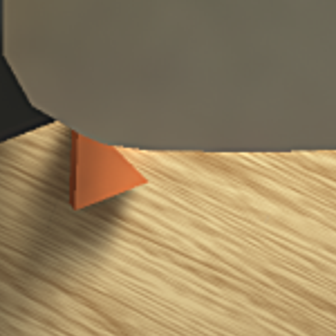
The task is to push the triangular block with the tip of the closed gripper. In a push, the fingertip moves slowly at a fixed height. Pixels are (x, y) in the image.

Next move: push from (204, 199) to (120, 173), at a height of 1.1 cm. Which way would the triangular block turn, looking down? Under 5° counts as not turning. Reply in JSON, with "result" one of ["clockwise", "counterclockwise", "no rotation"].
{"result": "no rotation"}
